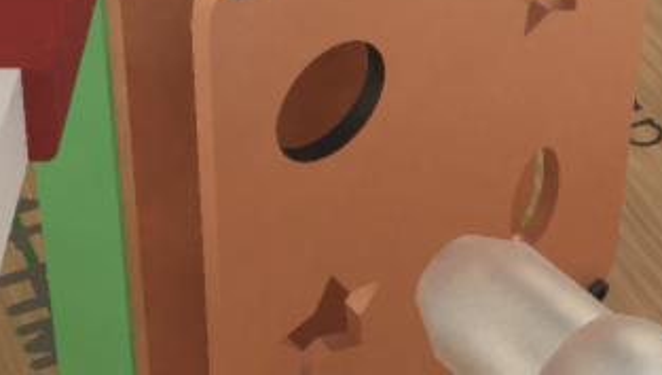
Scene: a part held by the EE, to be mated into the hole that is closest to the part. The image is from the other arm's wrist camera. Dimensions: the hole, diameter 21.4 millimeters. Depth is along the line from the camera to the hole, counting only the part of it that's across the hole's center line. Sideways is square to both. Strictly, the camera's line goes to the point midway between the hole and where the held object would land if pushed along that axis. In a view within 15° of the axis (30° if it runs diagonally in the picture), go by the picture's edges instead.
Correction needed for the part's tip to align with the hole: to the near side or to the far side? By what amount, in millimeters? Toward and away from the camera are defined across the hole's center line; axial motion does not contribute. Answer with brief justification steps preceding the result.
Leading end at (448, 272), hole at (331, 102)
Gap along the axis ≈ 29.8 mm
Pushed straight in, it lands at (319, 162)
Its miss has a component of 29.1 px to the far side
Scale that way ≈ 3.81 px/mm
Offset = 29.1 / 3.81 = 7.6 mm
Final answer: Near side, 7.6 mm
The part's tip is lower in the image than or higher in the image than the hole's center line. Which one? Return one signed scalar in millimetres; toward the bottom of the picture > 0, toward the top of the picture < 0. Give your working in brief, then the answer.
Leading end at (448, 272), hole at (331, 102)
Gap along the axis ≈ 29.8 mm
Pushed straight in, it lands at (319, 162)
Its miss has a component of 54.4 px toward the bottom of the picture
Scale that way ≈ 6.58 px/mm
Offset = 54.4 / 6.58 = 8.3 mm
Final answer: 8.3
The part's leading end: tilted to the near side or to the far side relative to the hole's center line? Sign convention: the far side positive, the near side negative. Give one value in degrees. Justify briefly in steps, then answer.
Leading end at (448, 272)
20 mm back along its center line: (549, 357)
If it were straight, that would be at (546, 356)
The difference has a component of 3.4 px to the far side
At about 3.31 px/mm, that's 3.4 / 3.31 = 1.0 mm
Its back end leans asin(1.0 / 20) = 3° that way, so its leading end points to the near side
Final answer: -3
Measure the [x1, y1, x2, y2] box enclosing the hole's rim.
[276, 40, 384, 162]
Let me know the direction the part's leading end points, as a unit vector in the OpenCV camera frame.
[-0.66, -0.45, 0.60]
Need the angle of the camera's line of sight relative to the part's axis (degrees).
63°
